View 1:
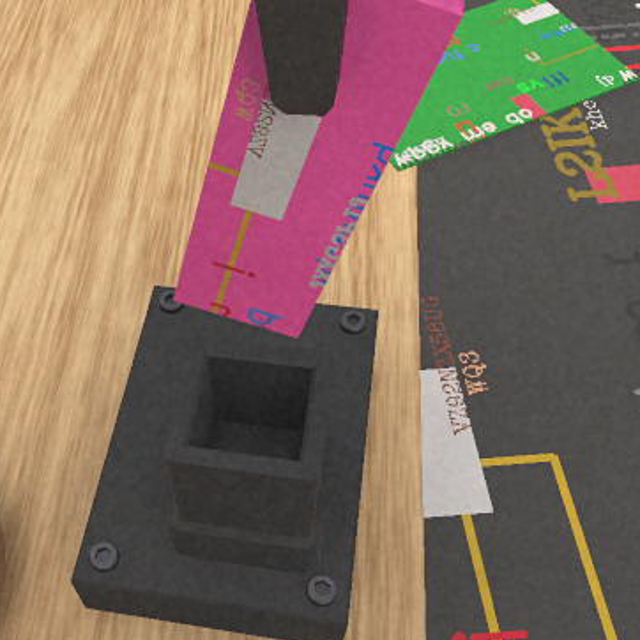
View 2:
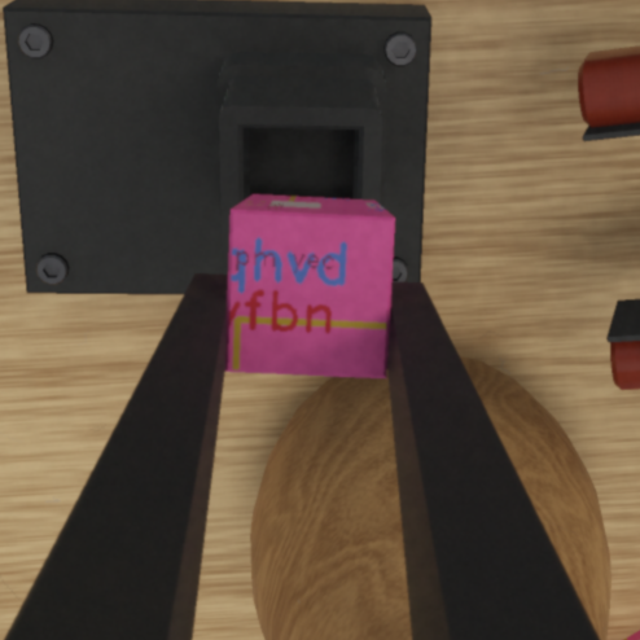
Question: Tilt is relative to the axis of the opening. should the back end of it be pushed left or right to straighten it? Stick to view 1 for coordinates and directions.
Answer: left
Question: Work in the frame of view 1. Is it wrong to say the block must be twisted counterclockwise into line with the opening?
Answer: No
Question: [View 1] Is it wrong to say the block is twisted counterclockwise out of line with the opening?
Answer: Yes
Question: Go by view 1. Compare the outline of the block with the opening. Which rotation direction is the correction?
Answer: Counterclockwise
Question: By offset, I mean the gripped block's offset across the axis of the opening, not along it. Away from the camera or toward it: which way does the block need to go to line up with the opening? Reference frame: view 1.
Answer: away
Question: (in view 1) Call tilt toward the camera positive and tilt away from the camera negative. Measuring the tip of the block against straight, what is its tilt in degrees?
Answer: -2°
